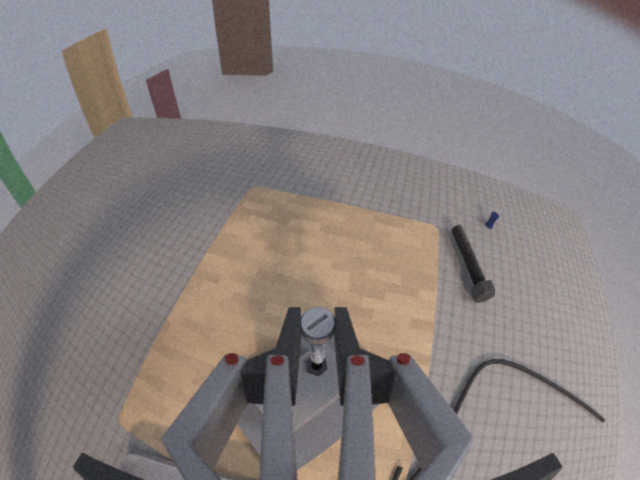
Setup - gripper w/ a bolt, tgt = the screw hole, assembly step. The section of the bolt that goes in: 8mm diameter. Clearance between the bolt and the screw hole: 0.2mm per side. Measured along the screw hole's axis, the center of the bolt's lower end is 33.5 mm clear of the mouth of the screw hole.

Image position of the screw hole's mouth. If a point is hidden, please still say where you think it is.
[316, 364]
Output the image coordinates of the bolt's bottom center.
[317, 357]
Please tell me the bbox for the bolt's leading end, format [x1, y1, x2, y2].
[311, 351, 324, 363]
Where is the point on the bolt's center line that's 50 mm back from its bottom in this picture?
[317, 327]
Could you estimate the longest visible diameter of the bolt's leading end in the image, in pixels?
13 px
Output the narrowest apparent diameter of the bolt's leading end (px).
12 px
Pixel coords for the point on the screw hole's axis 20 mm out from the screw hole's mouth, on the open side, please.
[316, 357]
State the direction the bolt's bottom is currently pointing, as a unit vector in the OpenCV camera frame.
[0.00, 0.64, 0.77]
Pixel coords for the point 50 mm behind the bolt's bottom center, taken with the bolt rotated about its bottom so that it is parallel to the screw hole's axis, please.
[318, 328]
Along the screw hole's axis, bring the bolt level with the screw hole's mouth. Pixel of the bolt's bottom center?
[317, 369]
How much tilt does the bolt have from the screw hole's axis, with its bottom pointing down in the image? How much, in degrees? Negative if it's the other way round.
0
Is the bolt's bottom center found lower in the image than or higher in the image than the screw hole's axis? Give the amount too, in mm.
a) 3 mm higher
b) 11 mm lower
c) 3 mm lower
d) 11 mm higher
c
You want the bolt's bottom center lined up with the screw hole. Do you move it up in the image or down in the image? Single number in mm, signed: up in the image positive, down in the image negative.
3
